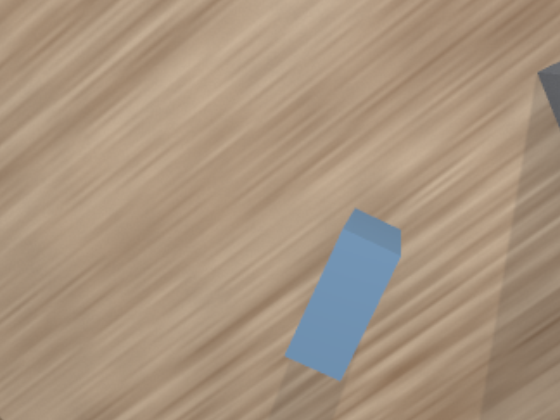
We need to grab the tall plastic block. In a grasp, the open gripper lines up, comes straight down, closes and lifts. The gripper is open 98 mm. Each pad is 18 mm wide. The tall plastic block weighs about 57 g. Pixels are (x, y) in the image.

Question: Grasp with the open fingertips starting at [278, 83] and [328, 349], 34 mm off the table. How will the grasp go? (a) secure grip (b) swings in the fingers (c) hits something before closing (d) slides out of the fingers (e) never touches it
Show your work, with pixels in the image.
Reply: Way in: a finger hits the tall plastic block at [344, 371].
Answer: c
